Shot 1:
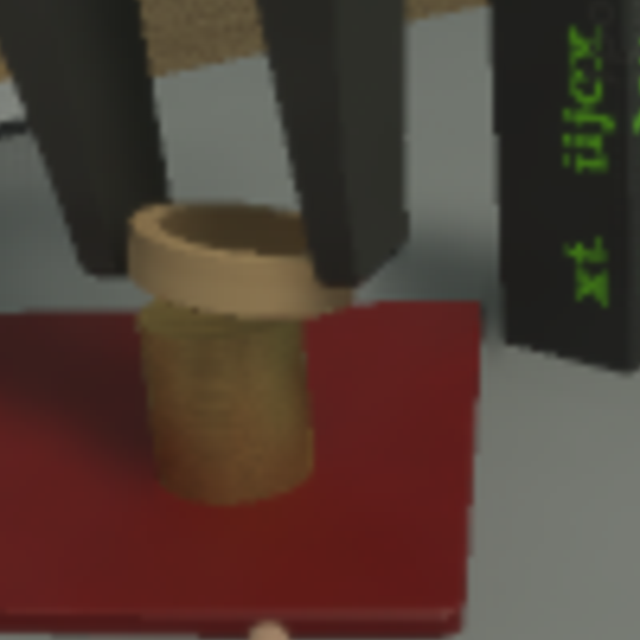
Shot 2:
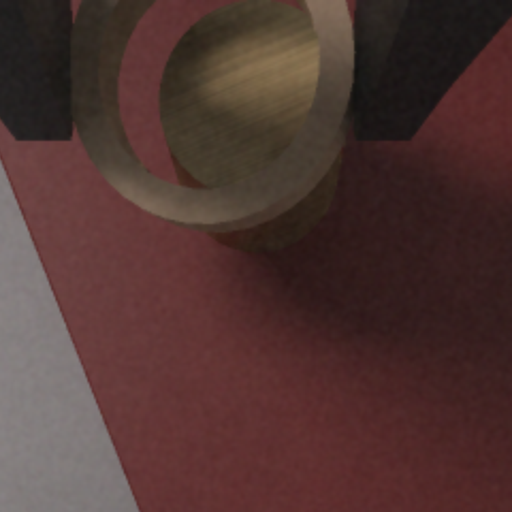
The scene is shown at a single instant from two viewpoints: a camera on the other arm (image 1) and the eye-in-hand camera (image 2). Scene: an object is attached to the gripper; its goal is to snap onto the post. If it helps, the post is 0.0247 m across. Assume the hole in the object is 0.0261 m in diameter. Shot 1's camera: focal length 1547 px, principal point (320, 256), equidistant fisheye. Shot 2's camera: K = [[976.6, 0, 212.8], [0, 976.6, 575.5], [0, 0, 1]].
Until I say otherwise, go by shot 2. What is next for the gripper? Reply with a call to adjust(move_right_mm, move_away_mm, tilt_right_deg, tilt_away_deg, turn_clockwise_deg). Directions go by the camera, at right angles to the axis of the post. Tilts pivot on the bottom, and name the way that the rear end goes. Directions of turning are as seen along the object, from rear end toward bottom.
adjust(4.2, 0.0, 9, 7, 0)
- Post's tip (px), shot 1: (219, 309)
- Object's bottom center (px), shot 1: (241, 282)
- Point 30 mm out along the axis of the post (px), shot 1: (199, 114)
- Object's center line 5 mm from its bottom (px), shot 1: (245, 250)
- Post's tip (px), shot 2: (254, 99)
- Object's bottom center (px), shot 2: (219, 88)
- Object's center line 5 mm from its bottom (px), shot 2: (211, 76)
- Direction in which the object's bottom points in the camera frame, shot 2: [0.20, -0.21, 0.96]
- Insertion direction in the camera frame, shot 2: [0.06, -0.07, 1.00]
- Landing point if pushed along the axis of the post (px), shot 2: (221, 103)
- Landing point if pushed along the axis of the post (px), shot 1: (244, 311)

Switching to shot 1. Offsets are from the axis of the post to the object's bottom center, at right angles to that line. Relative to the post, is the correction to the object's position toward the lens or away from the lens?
Away from the lens

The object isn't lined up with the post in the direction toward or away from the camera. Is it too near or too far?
Too near

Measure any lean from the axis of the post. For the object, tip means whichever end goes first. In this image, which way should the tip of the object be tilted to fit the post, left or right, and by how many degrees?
Right, 11 degrees

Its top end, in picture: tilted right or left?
right
